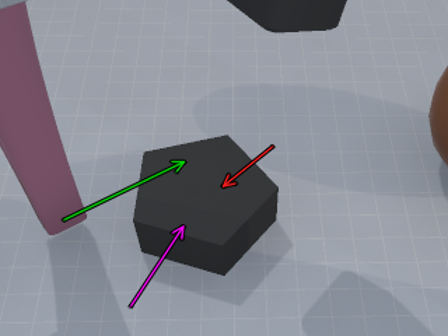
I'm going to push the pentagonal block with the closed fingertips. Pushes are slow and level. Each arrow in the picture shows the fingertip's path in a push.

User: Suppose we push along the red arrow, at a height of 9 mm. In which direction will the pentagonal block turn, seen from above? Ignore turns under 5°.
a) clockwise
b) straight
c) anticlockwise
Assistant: b
